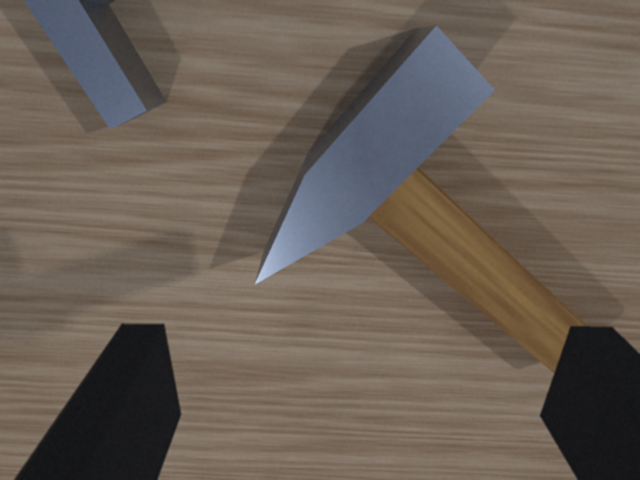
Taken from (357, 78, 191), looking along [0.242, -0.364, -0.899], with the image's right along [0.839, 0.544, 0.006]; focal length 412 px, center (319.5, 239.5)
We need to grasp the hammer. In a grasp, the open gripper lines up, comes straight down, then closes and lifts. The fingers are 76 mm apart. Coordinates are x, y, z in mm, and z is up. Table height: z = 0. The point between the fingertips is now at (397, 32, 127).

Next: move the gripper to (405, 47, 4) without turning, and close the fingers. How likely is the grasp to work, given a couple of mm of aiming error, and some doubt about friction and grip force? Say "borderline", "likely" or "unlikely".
borderline

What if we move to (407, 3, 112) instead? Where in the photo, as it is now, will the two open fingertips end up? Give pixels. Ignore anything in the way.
(180, 413) and (465, 415)

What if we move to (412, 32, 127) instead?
(244, 395) and (600, 396)

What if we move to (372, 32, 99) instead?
(116, 244) and (422, 247)

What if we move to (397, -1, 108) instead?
(146, 396) and (423, 397)

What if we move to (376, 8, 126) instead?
(36, 396) and (394, 397)

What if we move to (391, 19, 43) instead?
(213, 228) and (405, 230)

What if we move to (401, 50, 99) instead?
(253, 247) and (555, 249)
